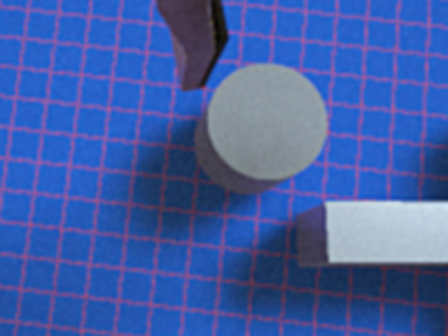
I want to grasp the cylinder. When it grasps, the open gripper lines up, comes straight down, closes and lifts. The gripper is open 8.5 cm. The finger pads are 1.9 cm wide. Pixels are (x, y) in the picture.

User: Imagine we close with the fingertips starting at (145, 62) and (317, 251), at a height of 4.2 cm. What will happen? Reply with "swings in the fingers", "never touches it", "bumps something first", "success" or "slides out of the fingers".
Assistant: never touches it
